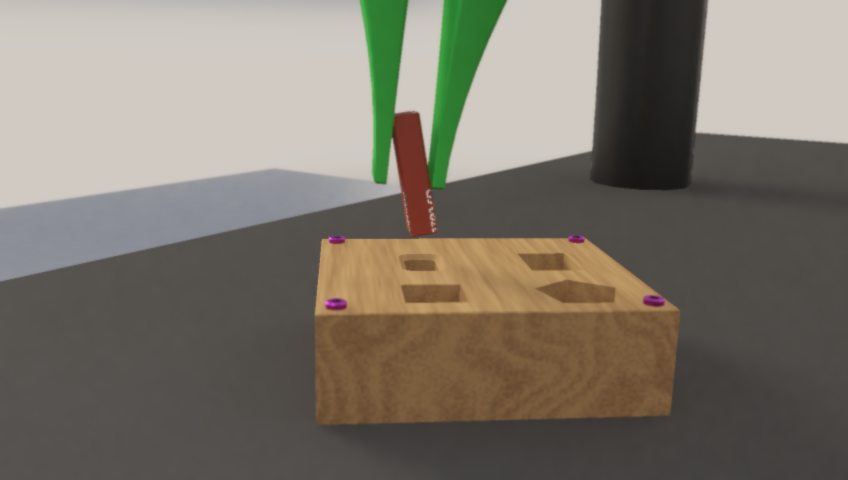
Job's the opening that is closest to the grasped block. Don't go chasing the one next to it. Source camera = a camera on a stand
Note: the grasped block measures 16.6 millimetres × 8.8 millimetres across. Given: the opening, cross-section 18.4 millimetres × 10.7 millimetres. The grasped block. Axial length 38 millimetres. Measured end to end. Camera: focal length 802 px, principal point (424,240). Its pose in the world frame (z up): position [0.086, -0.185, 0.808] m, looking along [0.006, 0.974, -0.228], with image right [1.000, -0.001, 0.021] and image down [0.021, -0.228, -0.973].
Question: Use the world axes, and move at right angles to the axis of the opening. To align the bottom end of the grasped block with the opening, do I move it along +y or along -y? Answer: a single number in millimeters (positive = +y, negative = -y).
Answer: 0.2

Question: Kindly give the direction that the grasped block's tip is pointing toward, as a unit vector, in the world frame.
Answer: [0.18, -0.01, -0.98]

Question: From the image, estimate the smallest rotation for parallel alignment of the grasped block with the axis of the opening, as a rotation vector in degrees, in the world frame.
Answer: [1, 10, 0]

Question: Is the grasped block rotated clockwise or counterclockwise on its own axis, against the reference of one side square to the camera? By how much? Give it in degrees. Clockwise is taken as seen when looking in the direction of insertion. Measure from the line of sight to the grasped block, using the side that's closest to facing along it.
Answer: Counterclockwise, 4°

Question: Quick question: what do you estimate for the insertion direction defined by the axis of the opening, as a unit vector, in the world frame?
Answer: [0.00, 0.00, -1.00]

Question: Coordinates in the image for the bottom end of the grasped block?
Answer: (422,230)

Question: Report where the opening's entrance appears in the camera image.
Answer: (421,262)

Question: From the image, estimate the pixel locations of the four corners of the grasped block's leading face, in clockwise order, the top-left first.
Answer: (408,228), (431,223), (437,232), (412,237)

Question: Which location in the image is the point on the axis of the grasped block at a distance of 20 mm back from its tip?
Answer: (412,170)

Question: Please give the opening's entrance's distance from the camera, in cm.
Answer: 26.4 cm

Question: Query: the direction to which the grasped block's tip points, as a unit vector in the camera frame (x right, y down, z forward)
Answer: [0.16, 0.96, 0.21]

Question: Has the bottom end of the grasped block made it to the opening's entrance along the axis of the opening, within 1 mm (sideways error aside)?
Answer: No

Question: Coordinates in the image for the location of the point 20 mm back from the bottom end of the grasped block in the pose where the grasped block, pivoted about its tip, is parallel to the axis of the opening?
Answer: (423,169)

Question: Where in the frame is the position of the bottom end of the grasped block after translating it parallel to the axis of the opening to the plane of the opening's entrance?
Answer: (421,262)

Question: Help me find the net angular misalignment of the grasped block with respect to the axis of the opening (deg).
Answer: 10°
